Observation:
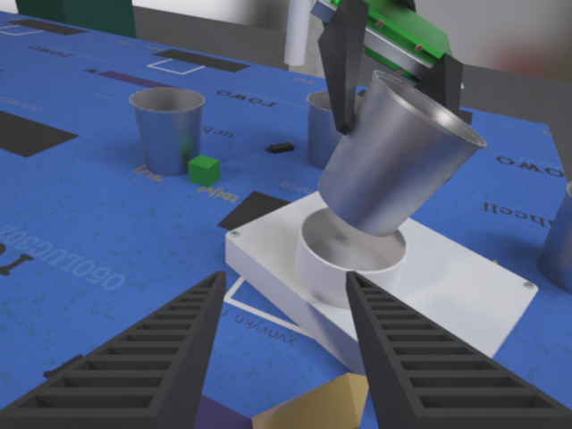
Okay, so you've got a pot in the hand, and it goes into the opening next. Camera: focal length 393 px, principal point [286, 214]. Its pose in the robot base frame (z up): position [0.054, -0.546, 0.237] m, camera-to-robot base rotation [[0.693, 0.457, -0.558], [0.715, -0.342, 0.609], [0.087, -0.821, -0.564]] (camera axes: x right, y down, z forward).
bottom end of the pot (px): [355, 205]
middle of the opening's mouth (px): [353, 235]
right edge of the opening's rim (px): [406, 247]
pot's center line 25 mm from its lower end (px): [380, 172]
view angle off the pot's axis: 67°
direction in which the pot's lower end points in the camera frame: [-0.47, 0.73, 0.50]
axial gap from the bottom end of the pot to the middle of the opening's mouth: 1.72 cm
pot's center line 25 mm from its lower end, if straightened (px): [364, 167]
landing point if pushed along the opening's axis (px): [350, 228]
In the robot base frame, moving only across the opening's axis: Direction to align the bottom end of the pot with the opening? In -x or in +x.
+x
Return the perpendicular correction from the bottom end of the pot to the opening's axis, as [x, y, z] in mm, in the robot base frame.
[5.5, -4.0, 0.0]
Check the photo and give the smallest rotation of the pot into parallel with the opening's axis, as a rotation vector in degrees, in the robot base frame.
[16, -16, 0]
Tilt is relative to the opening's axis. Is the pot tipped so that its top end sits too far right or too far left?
right
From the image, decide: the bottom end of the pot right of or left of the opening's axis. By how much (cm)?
0.27 cm left
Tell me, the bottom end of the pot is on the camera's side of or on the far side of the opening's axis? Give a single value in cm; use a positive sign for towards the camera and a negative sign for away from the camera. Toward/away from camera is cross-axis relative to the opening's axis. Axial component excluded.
-0.62
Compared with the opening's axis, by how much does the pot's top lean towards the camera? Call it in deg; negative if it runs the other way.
-7
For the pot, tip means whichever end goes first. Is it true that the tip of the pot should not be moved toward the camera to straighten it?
Yes
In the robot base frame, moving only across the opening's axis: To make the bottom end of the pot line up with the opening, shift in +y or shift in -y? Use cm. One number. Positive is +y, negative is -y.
-0.40
